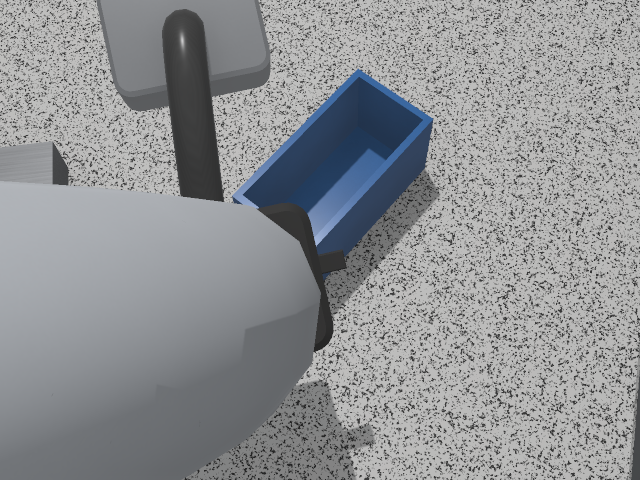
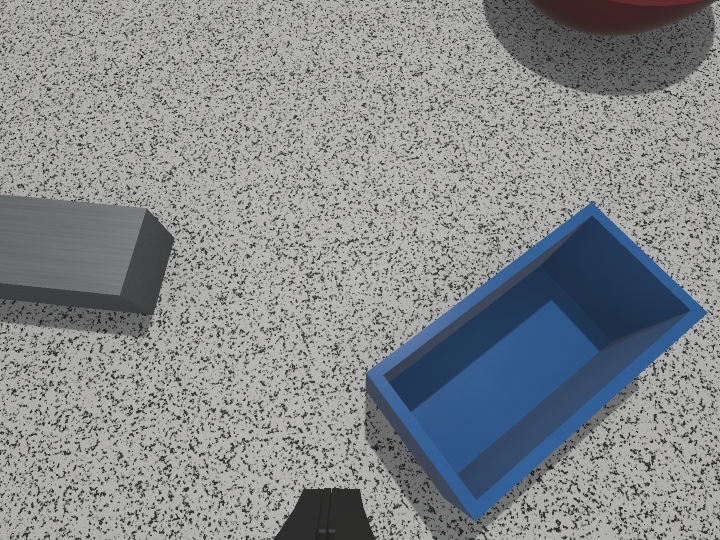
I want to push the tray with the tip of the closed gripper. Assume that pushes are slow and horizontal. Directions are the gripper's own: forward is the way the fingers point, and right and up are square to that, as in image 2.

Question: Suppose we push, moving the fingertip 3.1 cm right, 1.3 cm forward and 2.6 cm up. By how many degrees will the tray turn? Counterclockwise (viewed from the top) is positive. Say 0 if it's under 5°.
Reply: 0
